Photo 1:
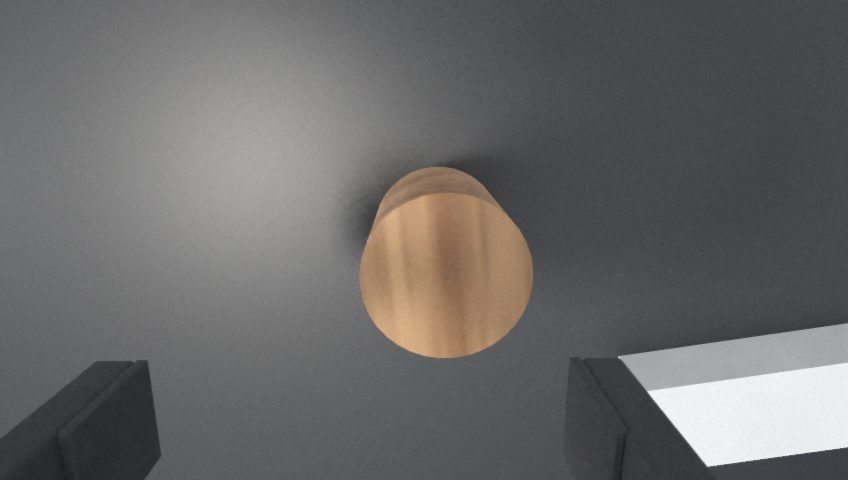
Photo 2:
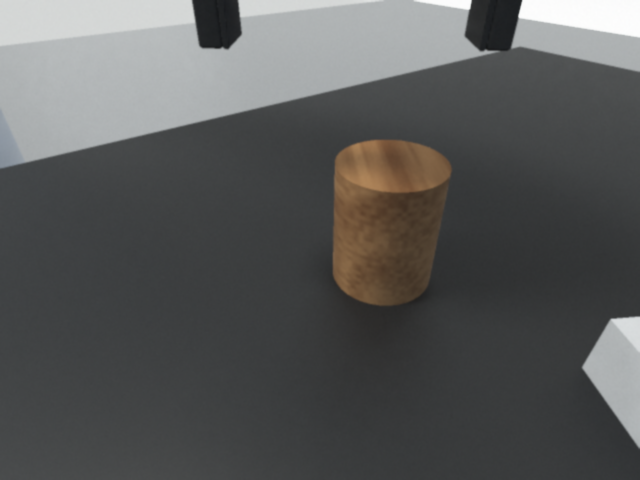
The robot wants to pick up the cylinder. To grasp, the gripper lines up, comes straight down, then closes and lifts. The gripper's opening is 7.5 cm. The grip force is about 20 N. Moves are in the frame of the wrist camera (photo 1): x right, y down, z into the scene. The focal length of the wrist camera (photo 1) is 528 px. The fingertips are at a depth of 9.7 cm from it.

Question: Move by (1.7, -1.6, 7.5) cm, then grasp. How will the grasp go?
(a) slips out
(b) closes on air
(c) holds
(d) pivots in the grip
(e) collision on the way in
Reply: c

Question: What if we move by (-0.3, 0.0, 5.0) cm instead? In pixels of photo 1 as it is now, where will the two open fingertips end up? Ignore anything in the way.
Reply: (235, 352) and (505, 351)

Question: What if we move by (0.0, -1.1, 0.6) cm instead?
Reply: (172, 340) and (556, 337)

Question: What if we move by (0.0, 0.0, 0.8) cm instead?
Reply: (175, 396) and (554, 393)

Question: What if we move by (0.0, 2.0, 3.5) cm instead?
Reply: (227, 445) and (527, 443)

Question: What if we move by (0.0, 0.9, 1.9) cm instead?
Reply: (200, 421) and (541, 418)

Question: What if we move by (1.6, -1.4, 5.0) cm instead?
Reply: (306, 299) and (575, 298)

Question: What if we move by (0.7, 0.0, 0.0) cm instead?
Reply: (194, 408) and (603, 405)
